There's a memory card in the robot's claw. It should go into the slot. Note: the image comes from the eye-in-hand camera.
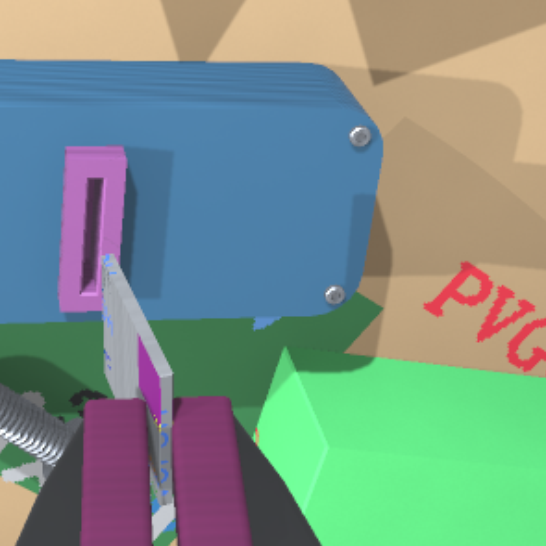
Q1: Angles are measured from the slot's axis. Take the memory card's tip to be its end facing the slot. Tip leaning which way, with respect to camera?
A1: Toward the camera.
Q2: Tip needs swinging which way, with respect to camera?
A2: Away from the camera.
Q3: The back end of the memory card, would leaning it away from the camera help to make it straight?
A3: No
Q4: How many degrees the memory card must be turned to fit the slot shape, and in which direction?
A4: 5° clockwise
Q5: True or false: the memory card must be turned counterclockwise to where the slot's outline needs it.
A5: False
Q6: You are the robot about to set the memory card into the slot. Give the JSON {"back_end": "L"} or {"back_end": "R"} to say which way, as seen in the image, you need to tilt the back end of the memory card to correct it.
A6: {"back_end": "L"}
